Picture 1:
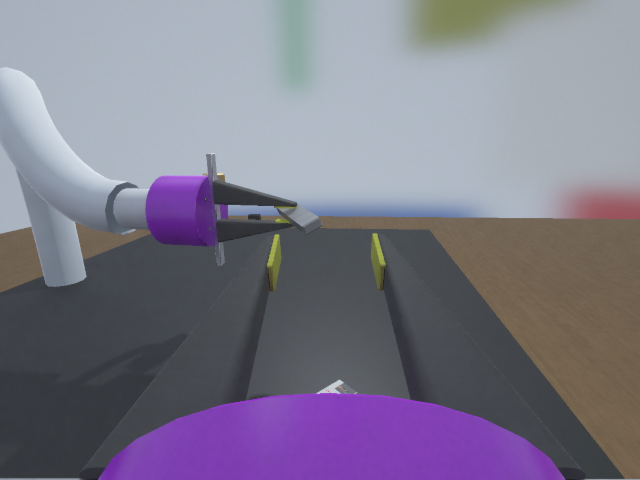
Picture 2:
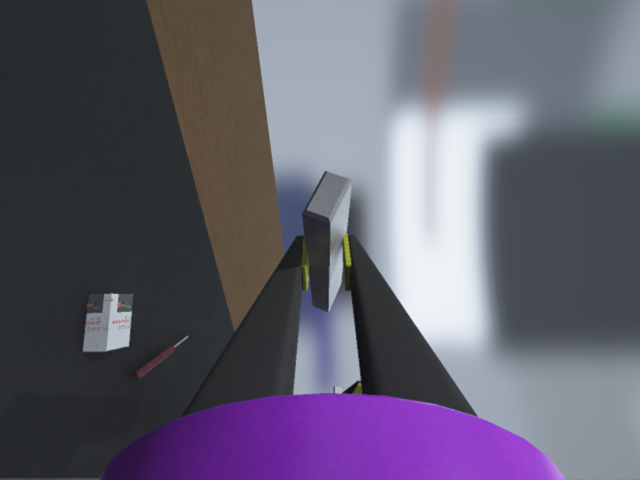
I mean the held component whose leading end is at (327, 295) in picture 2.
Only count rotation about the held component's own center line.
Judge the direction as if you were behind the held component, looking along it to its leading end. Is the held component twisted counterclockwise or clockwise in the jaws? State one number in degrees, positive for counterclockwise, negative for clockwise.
-24

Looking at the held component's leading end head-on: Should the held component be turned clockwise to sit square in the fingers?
Yes

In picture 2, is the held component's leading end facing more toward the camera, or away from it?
Away

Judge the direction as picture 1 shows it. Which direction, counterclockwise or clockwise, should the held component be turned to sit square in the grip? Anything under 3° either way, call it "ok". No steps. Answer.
Clockwise

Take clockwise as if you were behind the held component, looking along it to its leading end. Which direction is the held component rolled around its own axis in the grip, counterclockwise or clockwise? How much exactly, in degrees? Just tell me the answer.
Clockwise, 24°
